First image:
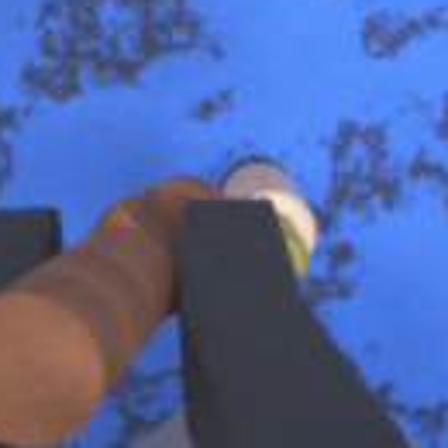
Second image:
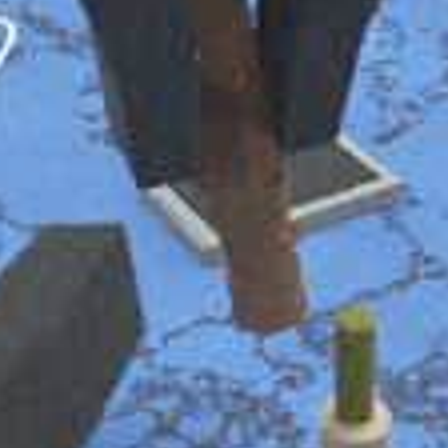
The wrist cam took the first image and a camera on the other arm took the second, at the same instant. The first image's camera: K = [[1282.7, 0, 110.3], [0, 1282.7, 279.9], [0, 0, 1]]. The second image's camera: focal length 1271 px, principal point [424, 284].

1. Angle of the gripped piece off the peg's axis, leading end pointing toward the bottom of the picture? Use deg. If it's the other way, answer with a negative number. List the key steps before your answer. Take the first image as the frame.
Leading end at [185, 220]
50 mm back along its center line: [108, 293]
If it were straight, that would be at [182, 303]
The difference has a component of 8.5 px toward the top of the picture
At about 10.73 px/mm, that's 8.5 / 10.73 = 0.8 mm
Its tail end leans asin(0.8 / 50) = 1° that way, so its leading end points toward the bottom of the picture
Final answer: 1
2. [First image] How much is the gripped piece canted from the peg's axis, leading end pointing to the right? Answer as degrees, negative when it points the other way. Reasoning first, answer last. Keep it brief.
Leading end at [185, 220]
50 mm back along its center line: [108, 293]
If it were straight, that would be at [182, 303]
The difference has a component of 74.4 px to the left
At about 10.98 px/mm, that's 74.4 / 10.98 = 6.8 mm
Its tail end leans asin(6.8 / 50) = 8° that way, so its leading end points to the right
Final answer: 8
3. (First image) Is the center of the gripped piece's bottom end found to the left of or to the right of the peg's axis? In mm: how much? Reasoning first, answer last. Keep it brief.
Leading end at [185, 220], peg at [283, 261]
Gap along the axis ≈ 0.9 mm
Pushed straight on, it lands at [185, 219]
Its miss has a component of 98.4 px to the left
Scale that way ≈ 7.74 px/mm
Offset = 98.4 / 7.74 = 12.7 mm
Final answer: Left, 12.7 mm
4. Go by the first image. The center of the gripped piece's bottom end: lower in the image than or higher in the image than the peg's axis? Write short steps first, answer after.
Leading end at [185, 220], peg at [283, 261]
Gap along the axis ≈ 0.9 mm
Pushed straight on, it lands at [185, 219]
Its miss has a component of 40.1 px toward the top of the picture
Scale that way ≈ 7.61 px/mm
Offset = 40.1 / 7.61 = 5.3 mm
Final answer: Higher
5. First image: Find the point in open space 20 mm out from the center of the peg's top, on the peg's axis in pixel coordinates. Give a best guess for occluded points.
[295, 292]
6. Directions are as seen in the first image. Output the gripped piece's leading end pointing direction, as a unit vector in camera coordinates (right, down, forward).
[0.20, -0.18, 0.96]
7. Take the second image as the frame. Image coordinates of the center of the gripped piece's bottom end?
[271, 311]
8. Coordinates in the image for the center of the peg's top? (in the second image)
[355, 316]
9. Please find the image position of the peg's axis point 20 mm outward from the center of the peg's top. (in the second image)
[357, 215]
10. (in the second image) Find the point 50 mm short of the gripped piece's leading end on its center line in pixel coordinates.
[213, 36]
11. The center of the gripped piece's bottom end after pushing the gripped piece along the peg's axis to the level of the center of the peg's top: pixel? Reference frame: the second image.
[271, 316]
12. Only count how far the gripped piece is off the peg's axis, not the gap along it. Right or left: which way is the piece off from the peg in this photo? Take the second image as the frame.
It's off to the left.
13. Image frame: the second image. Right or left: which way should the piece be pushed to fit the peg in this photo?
It should be pushed to the right.
